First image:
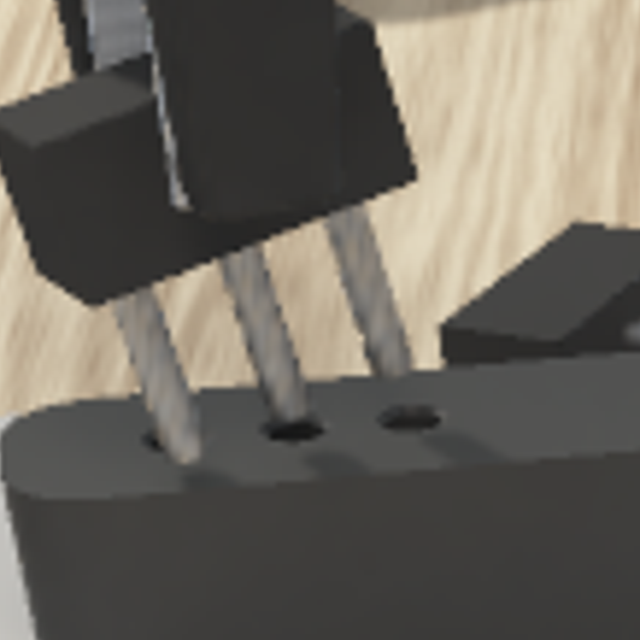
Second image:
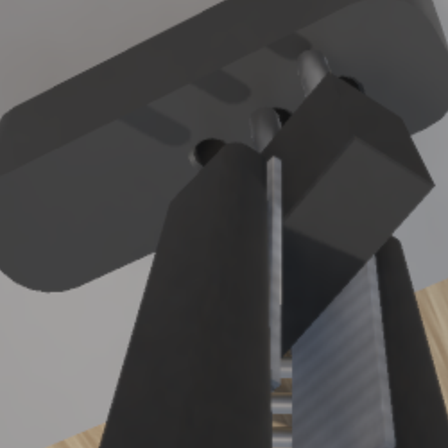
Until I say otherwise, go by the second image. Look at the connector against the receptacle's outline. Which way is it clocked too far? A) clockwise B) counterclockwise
B
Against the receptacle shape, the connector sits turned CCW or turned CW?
CCW
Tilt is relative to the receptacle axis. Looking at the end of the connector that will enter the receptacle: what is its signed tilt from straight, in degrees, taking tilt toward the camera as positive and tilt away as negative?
-5°
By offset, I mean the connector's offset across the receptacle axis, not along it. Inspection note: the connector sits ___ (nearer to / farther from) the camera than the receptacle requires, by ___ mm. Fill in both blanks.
Nearer to, 4 mm
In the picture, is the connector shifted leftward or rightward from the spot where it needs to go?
It's shifted leftward.
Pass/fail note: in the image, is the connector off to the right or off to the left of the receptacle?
Off to the left
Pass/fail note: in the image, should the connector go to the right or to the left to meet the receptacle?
To the right
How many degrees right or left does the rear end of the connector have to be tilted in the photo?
7° left.
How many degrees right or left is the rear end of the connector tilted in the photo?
7° right.
